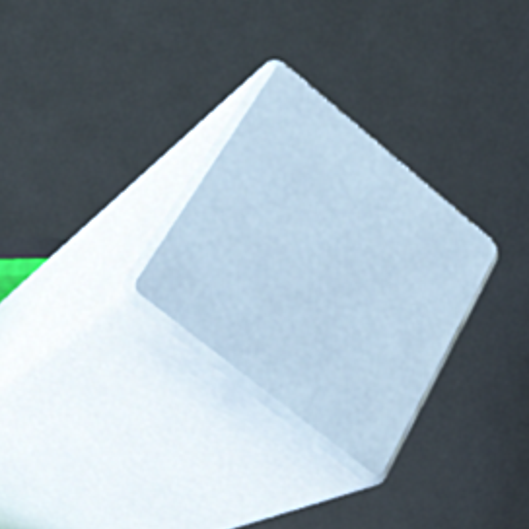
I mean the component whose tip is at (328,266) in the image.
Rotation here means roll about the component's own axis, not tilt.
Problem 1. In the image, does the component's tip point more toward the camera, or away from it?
toward
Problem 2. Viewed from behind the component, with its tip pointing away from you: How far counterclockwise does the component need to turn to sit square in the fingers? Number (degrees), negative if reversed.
-29
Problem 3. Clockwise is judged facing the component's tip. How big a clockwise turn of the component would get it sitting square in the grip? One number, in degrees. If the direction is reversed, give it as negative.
-29
